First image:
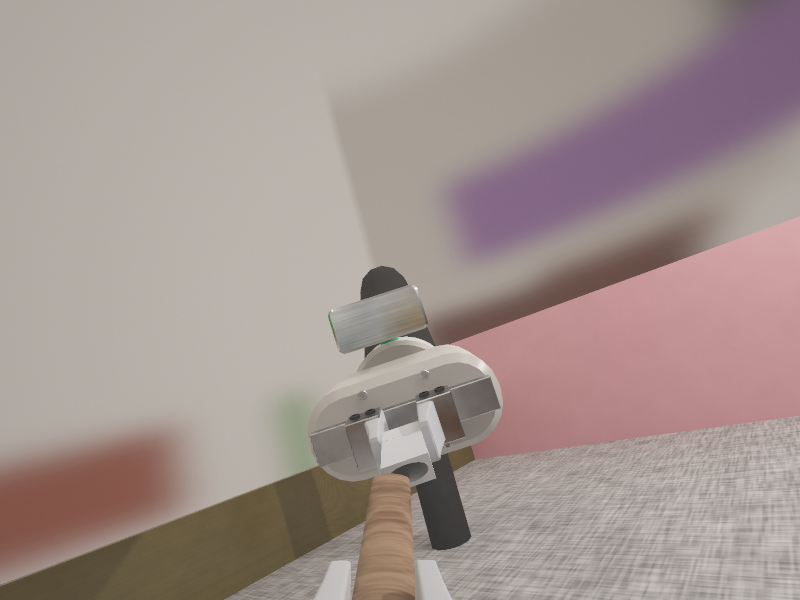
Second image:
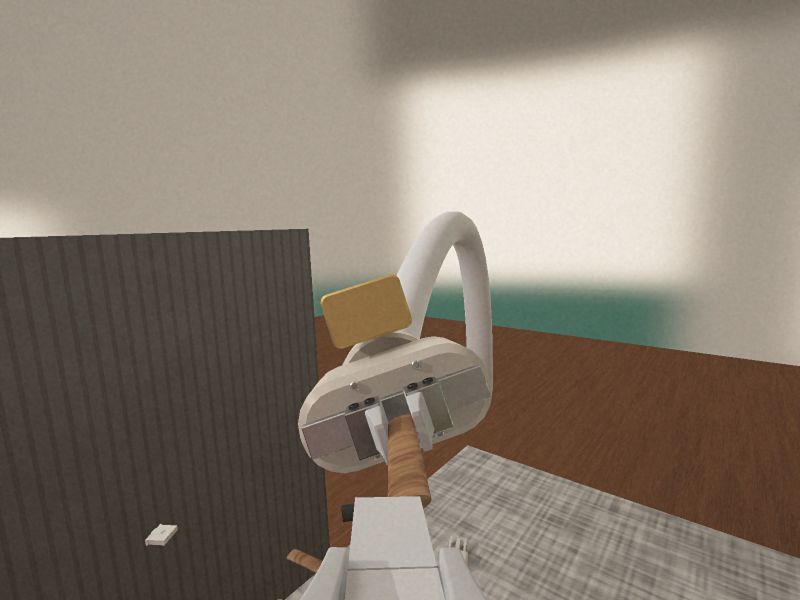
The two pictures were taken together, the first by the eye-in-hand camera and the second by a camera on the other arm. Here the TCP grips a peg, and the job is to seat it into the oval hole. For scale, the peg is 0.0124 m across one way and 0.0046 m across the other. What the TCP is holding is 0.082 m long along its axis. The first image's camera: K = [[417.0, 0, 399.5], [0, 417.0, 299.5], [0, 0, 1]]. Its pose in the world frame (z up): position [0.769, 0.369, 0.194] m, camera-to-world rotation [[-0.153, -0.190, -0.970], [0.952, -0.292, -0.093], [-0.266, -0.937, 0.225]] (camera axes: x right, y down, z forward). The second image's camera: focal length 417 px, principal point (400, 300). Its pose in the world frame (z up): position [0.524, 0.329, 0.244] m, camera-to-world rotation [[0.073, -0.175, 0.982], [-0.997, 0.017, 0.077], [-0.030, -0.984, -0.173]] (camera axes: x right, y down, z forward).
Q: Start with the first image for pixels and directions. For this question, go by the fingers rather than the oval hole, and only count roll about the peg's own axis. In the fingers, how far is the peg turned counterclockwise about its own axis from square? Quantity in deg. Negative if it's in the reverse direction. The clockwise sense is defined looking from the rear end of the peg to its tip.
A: 0
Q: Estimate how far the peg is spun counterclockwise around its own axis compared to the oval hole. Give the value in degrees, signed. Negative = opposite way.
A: -19
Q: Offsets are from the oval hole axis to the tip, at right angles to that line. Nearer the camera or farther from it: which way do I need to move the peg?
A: Nearer the camera.
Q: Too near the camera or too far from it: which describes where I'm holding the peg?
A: Too far from it.
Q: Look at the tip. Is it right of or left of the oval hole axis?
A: Left
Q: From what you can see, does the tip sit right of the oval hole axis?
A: No
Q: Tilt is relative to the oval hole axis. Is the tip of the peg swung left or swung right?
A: It's swung right.
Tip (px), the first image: (391, 480)
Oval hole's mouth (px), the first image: (408, 473)
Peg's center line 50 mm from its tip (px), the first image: (385, 573)
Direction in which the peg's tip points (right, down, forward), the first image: [0.00, 0.04, 1.00]
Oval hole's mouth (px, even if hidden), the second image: (387, 514)
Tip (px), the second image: (409, 505)
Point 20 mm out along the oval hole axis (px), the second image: (385, 482)
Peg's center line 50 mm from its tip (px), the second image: (403, 443)
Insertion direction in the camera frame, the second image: [0.06, -0.02, -1.00]
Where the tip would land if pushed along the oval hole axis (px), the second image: (410, 511)
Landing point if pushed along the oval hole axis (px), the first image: (390, 477)
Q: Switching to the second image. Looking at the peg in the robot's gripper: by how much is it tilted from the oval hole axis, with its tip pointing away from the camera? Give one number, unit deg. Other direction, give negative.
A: 0
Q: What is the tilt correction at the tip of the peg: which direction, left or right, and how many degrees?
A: Right, 2°
